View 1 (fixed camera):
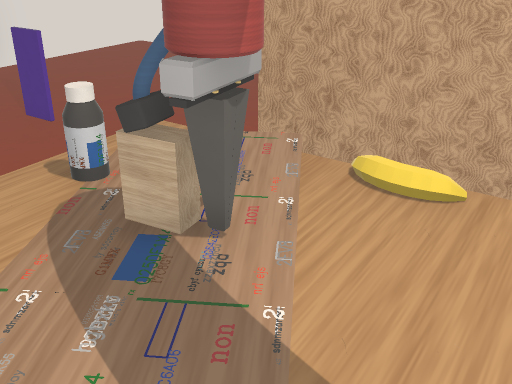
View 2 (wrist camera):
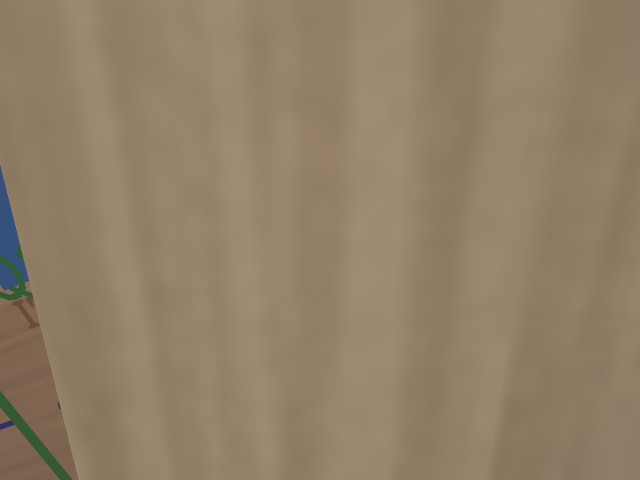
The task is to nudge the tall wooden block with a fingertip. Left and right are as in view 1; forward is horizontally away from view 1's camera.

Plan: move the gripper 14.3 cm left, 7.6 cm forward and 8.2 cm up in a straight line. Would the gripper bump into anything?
Yes
